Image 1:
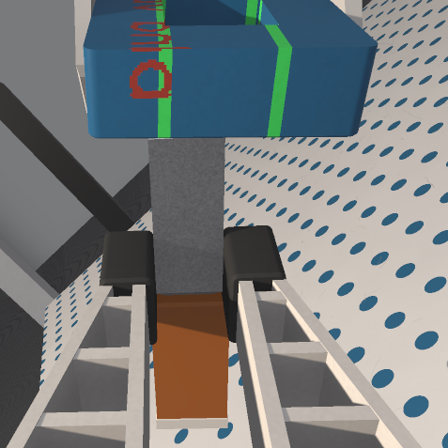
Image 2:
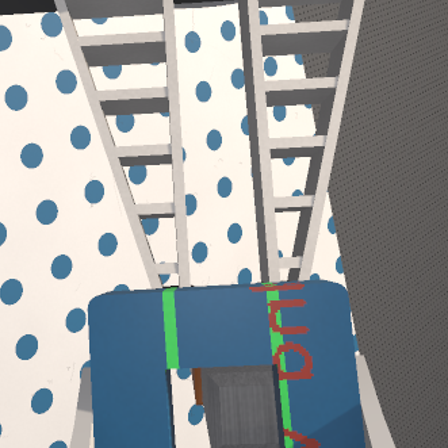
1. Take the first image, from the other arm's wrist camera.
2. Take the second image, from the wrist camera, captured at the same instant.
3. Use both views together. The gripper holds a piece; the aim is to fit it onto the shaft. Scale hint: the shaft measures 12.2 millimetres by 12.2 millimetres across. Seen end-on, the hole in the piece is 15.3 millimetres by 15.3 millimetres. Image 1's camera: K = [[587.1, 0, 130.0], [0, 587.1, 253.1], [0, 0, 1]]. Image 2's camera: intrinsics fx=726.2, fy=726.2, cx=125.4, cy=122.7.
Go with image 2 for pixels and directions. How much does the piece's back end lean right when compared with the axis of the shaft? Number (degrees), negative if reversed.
-2
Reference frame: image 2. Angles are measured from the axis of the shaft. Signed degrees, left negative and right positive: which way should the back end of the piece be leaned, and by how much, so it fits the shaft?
+2°
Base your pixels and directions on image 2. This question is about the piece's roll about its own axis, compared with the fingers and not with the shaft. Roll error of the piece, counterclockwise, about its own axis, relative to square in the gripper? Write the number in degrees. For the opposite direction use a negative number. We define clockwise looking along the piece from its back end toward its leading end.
0
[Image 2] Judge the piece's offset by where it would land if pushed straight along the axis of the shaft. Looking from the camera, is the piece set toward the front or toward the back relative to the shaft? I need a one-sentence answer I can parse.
It is set toward the front.
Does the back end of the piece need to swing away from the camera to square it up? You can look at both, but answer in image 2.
Yes
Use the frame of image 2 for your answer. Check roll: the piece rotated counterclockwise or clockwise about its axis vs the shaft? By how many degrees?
counterclockwise, 1 degree
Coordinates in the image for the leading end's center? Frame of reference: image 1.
[210, 90]
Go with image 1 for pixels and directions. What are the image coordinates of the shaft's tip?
[184, 114]
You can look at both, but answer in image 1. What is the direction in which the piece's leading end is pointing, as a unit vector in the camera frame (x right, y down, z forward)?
[0.02, 0.81, 0.58]
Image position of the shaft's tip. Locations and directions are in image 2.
[249, 414]
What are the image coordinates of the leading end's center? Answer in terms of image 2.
[224, 407]
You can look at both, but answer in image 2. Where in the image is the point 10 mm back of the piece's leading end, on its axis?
[225, 423]
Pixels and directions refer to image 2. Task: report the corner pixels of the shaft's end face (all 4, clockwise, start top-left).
[219, 386], [275, 385], [279, 443], [222, 444]
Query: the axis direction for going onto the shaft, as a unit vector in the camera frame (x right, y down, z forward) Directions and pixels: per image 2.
[0.06, 0.11, 0.99]
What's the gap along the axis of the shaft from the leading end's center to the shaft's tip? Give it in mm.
4.5 mm
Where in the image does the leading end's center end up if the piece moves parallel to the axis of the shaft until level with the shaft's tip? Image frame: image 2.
[221, 399]
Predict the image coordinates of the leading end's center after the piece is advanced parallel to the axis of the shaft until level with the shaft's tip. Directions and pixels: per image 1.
[210, 117]
